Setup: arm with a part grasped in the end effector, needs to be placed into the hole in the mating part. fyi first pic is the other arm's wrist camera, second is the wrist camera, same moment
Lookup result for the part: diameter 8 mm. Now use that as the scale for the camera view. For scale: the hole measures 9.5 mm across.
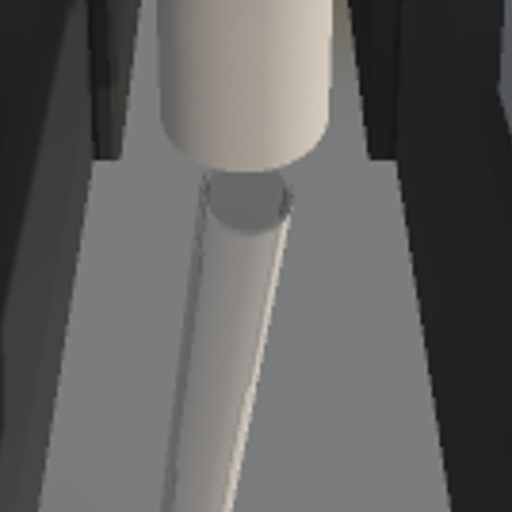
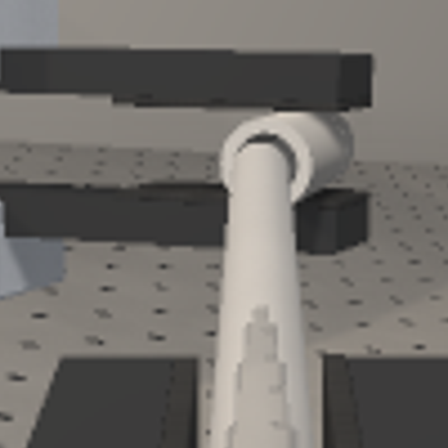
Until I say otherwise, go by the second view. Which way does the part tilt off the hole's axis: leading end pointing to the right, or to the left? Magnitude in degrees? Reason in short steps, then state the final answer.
Leading end at (260, 171)
50 mm back along its center line: (260, 249)
If it were straight, that would be at (170, 208)
The difference has a component of 87.2 px to the right
At about 8.58 px/mm, that's 87.2 / 8.58 = 10.2 mm
Its rear end leans asin(10.2 / 50) = 12° that way, so its leading end points to the left
Final answer: 12° left

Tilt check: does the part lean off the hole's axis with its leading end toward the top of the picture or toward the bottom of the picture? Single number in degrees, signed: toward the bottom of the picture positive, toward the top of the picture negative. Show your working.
Leading end at (260, 171)
50 mm back along its center line: (260, 249)
If it were straight, that would be at (170, 208)
The difference has a component of 40.7 px toward the bottom of the picture
At about 8.84 px/mm, that's 40.7 / 8.84 = 4.6 mm
Its rear end leans asin(4.6 / 50) = 5° that way, so its leading end points toward the top of the picture
Final answer: -5
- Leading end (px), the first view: (246, 193)
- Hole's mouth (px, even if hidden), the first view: (244, 110)
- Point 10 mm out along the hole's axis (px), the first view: (244, 200)
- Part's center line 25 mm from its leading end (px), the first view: (223, 338)
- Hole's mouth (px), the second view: (265, 165)
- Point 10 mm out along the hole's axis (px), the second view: (251, 171)
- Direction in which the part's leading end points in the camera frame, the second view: [-0.03, -0.35, 0.93]
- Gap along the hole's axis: 10.7 mm
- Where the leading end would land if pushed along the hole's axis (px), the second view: (275, 164)
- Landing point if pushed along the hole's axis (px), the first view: (246, 98)

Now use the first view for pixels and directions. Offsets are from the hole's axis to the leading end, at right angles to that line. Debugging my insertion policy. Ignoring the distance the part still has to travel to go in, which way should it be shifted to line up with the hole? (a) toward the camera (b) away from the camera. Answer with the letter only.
a

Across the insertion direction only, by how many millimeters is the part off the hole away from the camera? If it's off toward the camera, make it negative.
+1.4 mm
